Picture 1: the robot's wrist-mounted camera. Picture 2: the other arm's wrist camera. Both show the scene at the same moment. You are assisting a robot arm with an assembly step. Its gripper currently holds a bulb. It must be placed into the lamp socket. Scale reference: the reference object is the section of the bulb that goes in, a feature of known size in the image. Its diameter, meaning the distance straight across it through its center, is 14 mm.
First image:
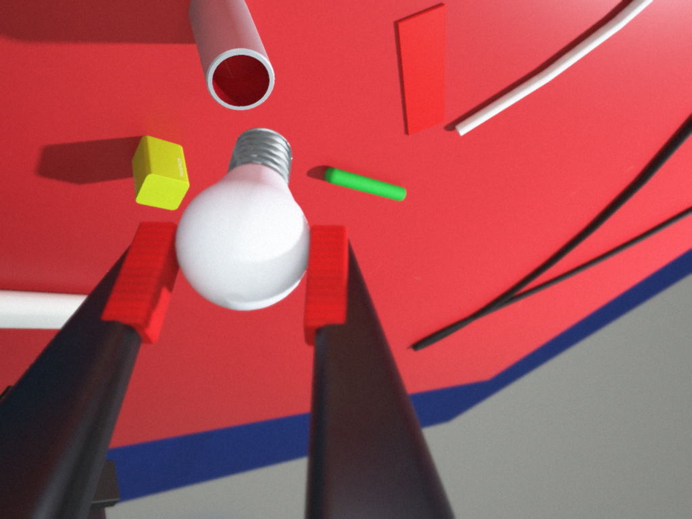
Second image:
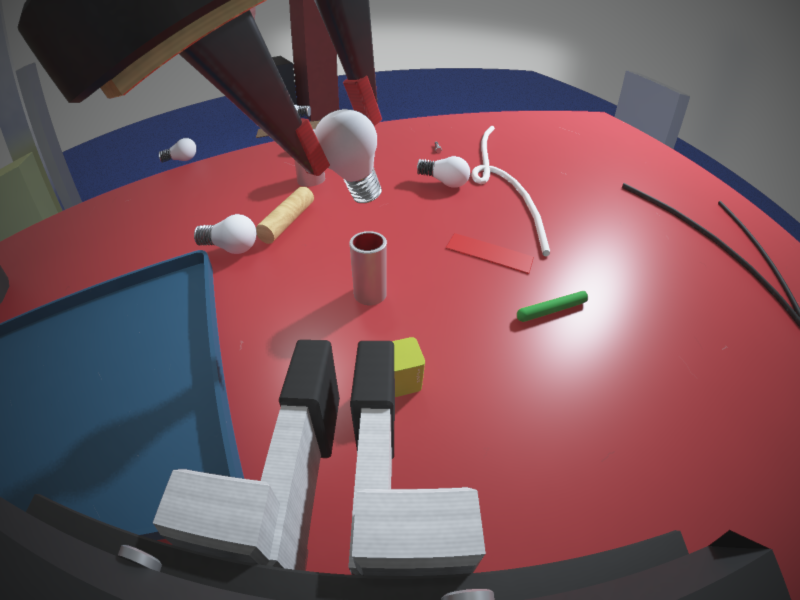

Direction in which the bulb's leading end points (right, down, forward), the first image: [0.00, -0.78, 0.63]
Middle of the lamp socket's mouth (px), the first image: [241, 81]
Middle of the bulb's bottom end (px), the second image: [367, 193]
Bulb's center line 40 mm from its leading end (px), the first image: [237, 285]
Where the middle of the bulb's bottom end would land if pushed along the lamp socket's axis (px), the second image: [369, 242]
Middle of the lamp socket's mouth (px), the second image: [367, 241]
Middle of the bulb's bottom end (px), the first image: [263, 150]
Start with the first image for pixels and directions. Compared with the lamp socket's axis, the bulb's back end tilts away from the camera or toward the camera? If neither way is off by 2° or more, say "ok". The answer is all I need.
Toward
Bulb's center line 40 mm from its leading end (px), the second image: [336, 120]
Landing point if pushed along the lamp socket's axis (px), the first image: [241, 84]
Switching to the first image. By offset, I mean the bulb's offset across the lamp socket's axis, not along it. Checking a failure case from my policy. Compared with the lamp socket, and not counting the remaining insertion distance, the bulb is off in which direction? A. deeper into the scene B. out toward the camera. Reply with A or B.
A
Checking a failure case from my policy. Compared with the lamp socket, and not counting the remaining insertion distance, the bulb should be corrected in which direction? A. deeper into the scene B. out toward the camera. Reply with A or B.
B
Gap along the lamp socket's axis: 2.73 cm
